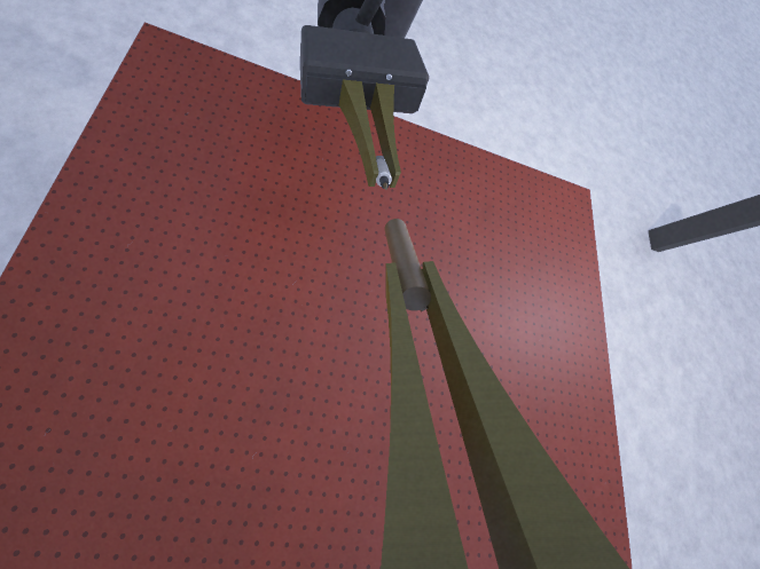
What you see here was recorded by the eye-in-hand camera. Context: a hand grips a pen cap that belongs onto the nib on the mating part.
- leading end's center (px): (395, 228)
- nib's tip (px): (386, 188)
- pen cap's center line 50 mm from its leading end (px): (412, 286)
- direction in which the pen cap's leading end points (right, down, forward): [-0.02, -0.49, 0.87]
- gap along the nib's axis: 55.5 mm
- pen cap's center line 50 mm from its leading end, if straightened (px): (412, 292)
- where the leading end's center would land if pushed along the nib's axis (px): (384, 186)
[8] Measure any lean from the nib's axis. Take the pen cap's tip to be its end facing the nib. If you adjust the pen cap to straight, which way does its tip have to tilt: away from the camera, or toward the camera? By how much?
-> Toward the camera, 3 degrees
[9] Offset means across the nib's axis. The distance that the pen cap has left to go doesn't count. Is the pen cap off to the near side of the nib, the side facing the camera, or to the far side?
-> near
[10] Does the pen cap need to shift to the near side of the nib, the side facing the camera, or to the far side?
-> far
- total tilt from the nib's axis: 3°
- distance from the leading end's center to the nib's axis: 2.1 mm
